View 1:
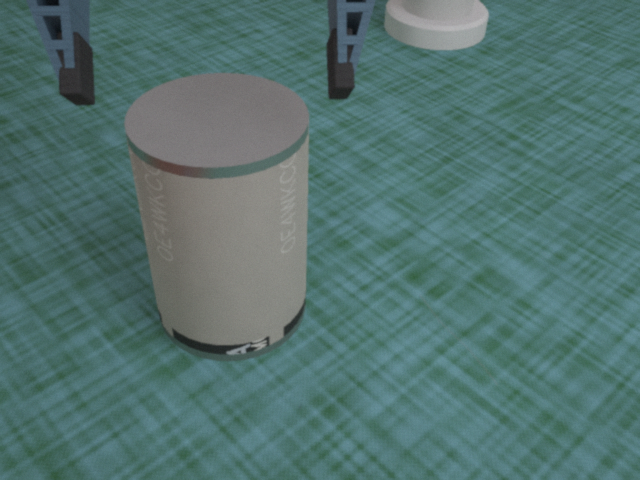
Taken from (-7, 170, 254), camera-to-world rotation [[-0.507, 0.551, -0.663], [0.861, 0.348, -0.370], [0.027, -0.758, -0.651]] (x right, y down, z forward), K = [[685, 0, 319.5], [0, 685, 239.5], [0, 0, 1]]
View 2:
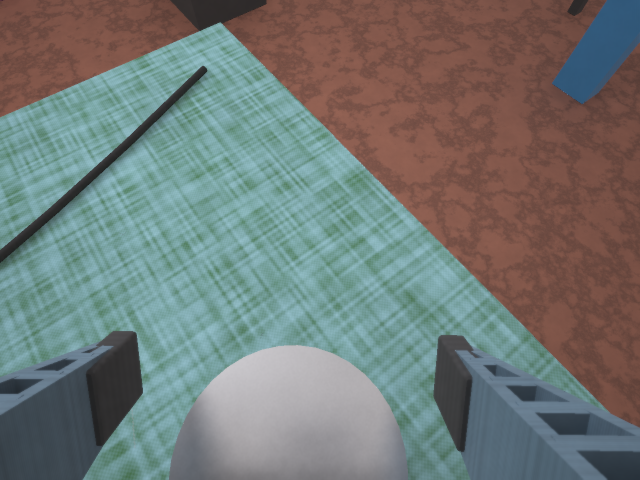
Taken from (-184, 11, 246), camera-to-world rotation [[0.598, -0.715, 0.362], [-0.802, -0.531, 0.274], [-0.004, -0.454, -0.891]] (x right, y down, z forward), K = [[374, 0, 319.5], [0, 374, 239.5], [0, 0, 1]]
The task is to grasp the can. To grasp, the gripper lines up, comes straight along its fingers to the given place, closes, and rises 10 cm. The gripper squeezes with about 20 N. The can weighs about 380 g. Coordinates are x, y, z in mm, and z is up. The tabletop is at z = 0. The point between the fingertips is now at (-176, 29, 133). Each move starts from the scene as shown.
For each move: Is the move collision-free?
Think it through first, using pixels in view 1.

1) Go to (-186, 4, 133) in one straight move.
Path of the gripper's tip: (211, 97) to (172, 68)
Height above the table: 133 mm to 133 mm
Nothing is in the way.
Answer: Yes

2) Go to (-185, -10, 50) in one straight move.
Path of the gripper's tip: (211, 97) to (169, 227)
Height above the table: 133 mm to 50 mm
After 24 mm, a finger hits the can at (307, 123).
Answer: No

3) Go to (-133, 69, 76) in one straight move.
Path of the gripper's tip: (211, 97) to (240, 327)
Height above the table: 133 mm to 76 mm
Nothing is in the way.
Answer: Yes

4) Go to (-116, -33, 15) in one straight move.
Path of the gripper's tip: (211, 97) to (34, 353)
Height above the table: 133 mm to 15 mm
After 22 mm, a finger hits the can at (295, 141).
Answer: No

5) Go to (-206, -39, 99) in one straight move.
Path of the gripper's tip: (211, 97) to (135, 96)
Height above the table: 133 mm to 99 mm
After 42 mm, a finger hits the can at (275, 98).
Answer: No
